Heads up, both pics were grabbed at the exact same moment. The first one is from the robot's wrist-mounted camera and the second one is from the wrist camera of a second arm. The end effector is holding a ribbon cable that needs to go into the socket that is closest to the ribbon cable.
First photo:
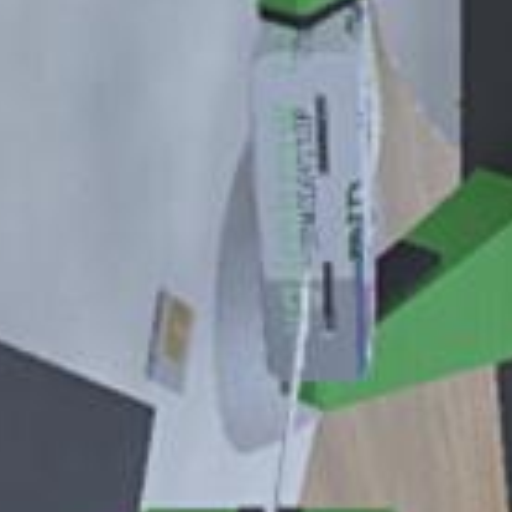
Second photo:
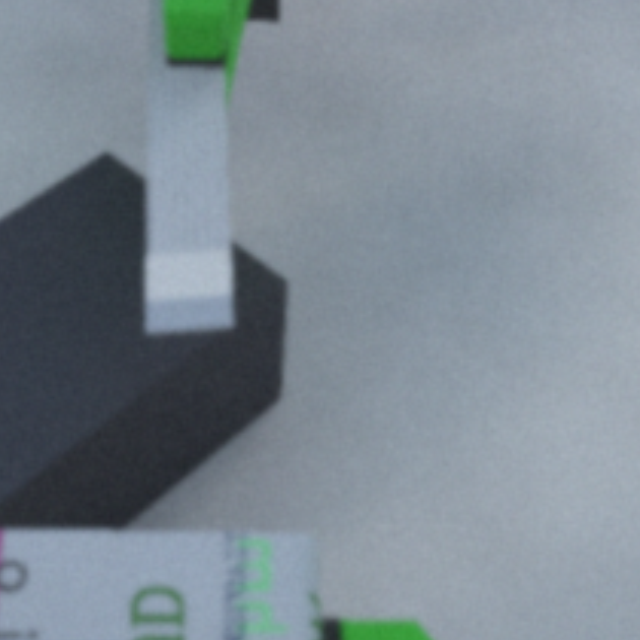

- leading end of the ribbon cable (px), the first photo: (307, 282)
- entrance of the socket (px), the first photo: (320, 136)
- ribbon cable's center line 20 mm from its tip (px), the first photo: (290, 412)
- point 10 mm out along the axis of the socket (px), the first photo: (314, 180)
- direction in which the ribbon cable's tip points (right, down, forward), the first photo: [0.03, -0.49, 0.87]
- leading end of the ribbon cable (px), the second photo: (189, 329)
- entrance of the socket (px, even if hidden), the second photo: (216, 549)
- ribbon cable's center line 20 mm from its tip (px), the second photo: (187, 182)
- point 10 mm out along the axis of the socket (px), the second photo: (217, 457)
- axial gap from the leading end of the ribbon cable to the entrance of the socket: 25 mm
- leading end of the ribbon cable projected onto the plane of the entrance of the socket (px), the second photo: (182, 548)
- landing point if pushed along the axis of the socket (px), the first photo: (324, 161)
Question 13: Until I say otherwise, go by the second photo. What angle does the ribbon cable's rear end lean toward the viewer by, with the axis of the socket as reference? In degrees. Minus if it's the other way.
0
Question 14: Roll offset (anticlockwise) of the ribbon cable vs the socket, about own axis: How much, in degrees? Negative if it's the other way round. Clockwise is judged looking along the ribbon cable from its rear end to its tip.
-6
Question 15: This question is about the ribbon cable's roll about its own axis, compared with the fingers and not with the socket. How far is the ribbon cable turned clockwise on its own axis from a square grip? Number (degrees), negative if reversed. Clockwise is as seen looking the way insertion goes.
+6
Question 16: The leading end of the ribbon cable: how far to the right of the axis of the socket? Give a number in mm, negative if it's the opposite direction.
-3
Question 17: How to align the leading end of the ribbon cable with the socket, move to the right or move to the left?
right
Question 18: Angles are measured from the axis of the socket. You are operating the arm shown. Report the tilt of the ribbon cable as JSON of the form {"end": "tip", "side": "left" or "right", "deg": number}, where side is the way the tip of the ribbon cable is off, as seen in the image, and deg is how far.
{"end": "tip", "side": "right", "deg": 2}
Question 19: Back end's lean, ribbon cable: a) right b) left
b
